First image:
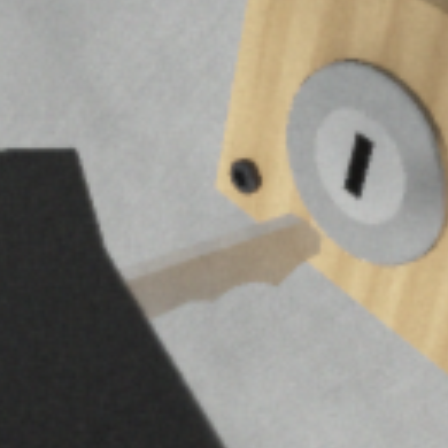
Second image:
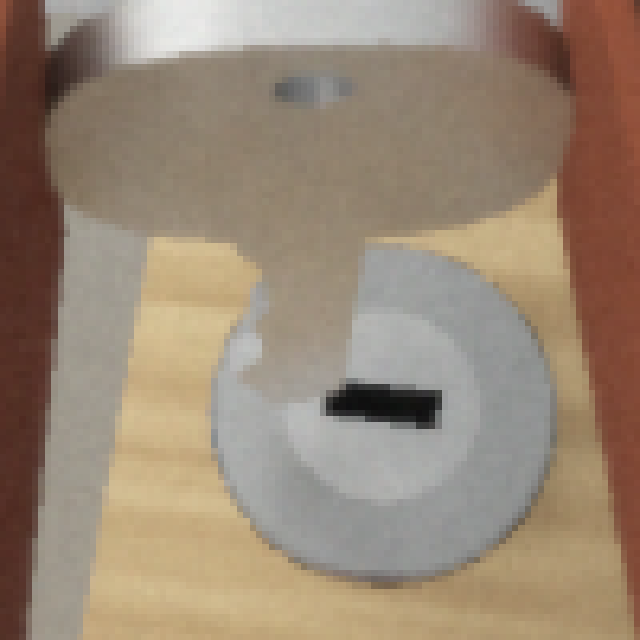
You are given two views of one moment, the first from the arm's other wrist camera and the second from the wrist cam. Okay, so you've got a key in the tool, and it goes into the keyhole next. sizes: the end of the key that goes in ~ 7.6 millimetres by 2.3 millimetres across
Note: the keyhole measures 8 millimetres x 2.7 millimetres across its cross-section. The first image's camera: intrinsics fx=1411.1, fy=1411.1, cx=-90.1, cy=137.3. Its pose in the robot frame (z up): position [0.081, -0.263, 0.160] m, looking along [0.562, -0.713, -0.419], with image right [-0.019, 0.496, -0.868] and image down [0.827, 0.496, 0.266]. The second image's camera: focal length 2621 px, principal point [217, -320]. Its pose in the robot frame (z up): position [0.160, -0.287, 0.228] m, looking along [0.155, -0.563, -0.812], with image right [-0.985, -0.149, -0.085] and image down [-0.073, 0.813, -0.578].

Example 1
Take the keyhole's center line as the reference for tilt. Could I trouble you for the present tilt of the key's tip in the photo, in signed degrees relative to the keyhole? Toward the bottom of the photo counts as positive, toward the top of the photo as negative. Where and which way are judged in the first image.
+2°
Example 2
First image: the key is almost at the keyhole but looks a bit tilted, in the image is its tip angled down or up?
its tip is angled down.
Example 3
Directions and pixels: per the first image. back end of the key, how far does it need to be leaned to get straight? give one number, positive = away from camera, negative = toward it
+6°
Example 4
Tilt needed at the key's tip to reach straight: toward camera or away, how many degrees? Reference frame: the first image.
Toward, 6°
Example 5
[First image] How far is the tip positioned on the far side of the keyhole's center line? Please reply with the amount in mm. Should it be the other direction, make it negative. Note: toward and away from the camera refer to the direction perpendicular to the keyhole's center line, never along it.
2.9
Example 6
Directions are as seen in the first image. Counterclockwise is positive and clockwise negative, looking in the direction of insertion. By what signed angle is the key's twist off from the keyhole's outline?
+10°
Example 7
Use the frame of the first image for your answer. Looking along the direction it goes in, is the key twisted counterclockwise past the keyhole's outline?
Yes.
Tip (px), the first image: [313, 240]
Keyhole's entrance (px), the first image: [358, 166]
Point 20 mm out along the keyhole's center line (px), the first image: [221, 217]
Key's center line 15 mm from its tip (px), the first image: [216, 274]
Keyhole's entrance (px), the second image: [382, 404]
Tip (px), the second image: [282, 387]
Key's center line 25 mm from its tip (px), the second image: [294, 260]
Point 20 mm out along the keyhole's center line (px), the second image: [371, 292]
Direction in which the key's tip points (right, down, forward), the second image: [-0.01, 0.53, 0.85]
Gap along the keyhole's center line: 7.7 mm
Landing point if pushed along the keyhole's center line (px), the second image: [289, 427]
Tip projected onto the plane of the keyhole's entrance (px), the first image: [363, 220]
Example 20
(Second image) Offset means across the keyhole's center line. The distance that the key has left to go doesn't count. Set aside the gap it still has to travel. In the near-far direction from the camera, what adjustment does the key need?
Move it farther from the camera.
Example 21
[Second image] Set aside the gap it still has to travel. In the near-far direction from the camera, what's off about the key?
It's too near the camera.
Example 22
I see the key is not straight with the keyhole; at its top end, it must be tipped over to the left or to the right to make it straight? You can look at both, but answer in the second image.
It must be tipped to the left.
